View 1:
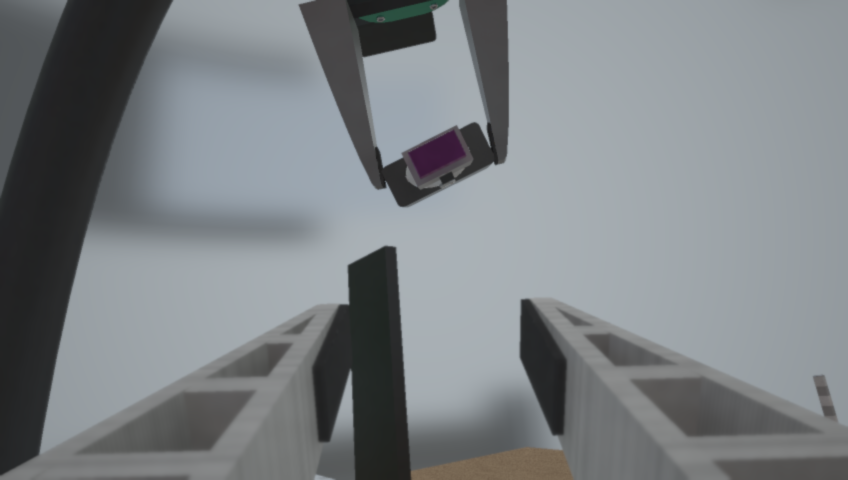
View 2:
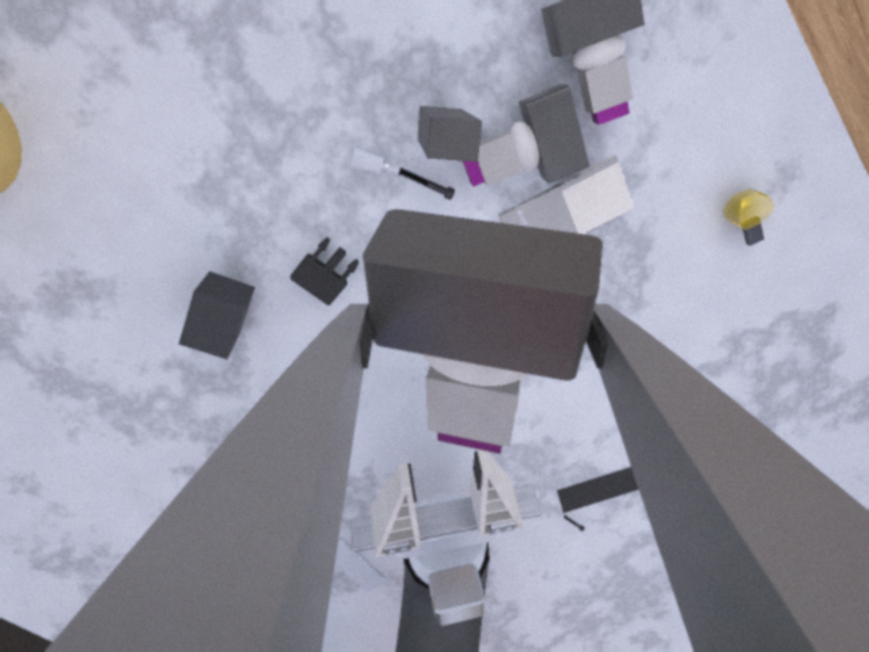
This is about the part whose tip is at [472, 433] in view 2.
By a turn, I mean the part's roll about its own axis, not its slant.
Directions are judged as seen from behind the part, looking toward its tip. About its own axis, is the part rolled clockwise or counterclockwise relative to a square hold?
clockwise

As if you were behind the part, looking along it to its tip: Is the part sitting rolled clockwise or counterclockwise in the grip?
clockwise

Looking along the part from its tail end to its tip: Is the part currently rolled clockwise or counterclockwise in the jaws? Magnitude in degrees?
clockwise, 15°

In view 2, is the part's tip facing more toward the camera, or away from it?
away

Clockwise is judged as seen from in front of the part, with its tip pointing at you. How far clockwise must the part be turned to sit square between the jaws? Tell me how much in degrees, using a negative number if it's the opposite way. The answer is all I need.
+15
